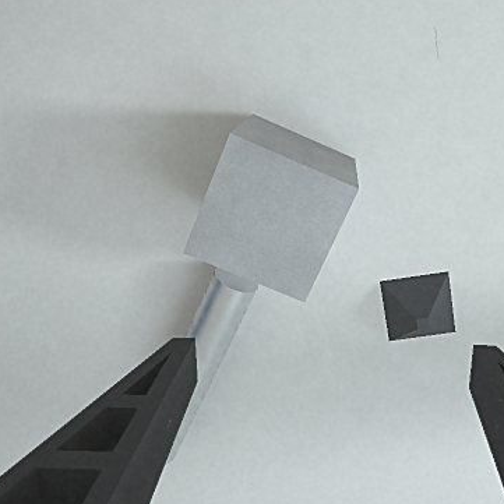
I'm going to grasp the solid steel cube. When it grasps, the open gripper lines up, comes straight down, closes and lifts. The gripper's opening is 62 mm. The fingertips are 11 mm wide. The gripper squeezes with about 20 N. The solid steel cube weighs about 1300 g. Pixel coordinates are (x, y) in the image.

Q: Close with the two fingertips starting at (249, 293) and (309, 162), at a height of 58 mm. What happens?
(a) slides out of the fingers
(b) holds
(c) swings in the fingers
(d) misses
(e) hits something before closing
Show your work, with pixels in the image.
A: Way in: clear.
Between the pads: nothing. They close 3 mm short of it.
Answer: d
